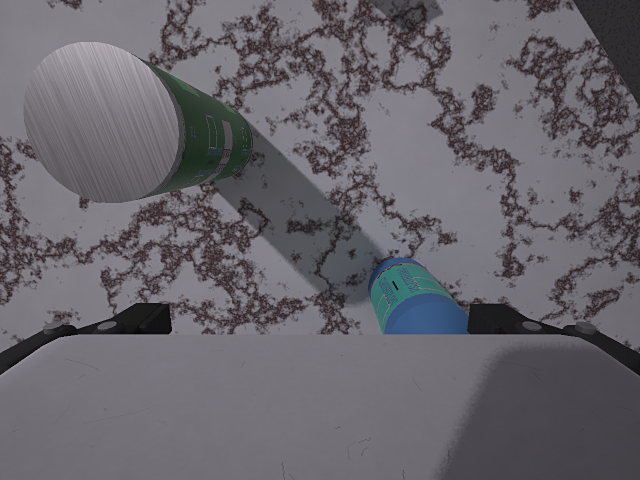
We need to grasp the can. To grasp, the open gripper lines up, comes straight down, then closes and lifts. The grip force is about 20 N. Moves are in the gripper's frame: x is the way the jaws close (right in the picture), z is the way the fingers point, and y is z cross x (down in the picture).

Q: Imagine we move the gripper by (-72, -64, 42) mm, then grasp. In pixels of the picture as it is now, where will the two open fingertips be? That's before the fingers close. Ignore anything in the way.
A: (27, 131) and (271, 131)

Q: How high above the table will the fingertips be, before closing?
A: 107 mm

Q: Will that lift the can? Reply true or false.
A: true

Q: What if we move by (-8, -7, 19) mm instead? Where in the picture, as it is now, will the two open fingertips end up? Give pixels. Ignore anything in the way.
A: (168, 278) and (428, 278)

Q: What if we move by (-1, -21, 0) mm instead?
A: (162, 259) and (473, 260)

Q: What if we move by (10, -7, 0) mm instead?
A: (199, 299) and (500, 299)

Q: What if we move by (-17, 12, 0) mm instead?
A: (127, 348) and (416, 348)

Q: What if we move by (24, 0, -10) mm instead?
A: (233, 331) and (556, 331)

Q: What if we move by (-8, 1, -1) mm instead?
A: (147, 320) and (447, 320)

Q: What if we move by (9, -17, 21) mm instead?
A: (211, 253) and (472, 253)
